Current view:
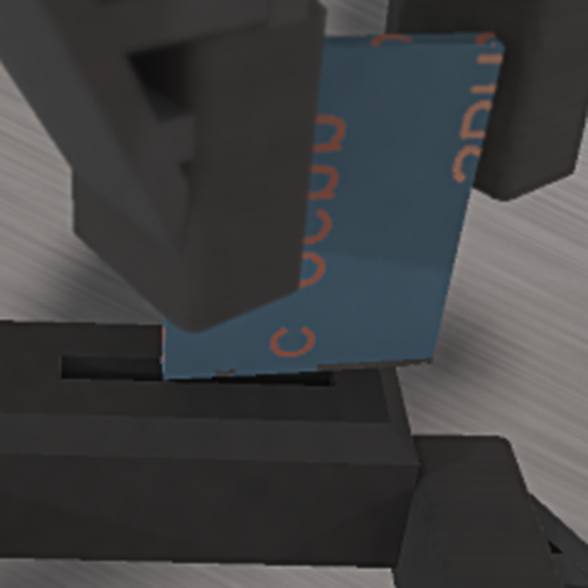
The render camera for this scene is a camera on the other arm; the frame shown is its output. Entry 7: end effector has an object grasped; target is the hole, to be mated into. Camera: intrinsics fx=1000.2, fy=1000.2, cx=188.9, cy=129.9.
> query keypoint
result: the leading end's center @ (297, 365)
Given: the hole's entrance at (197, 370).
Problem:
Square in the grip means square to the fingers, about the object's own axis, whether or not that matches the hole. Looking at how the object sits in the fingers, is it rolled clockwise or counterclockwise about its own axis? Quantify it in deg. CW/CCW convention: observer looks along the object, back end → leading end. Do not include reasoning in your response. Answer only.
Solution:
clockwise, 28.5°
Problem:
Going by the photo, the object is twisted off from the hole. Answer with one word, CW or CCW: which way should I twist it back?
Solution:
CW
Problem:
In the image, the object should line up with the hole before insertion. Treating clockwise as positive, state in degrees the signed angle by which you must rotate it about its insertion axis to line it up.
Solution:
+7.2°
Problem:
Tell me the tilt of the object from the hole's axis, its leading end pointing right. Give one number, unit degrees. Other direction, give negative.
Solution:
-0.6
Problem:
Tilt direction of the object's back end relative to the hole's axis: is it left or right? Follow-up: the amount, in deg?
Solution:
right, 0.6°
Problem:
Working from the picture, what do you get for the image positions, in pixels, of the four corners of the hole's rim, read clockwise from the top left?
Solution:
(61, 355), (332, 363), (336, 386), (57, 378)
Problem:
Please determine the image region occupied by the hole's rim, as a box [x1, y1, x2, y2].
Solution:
[57, 355, 336, 386]
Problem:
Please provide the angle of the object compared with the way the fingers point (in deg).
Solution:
4.9°
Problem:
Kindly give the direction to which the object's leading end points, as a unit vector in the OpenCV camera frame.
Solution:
[-0.04, 0.85, 0.52]
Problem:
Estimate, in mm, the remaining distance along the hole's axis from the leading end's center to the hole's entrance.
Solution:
2 mm
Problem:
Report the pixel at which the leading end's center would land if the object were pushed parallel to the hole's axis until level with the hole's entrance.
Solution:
(295, 378)
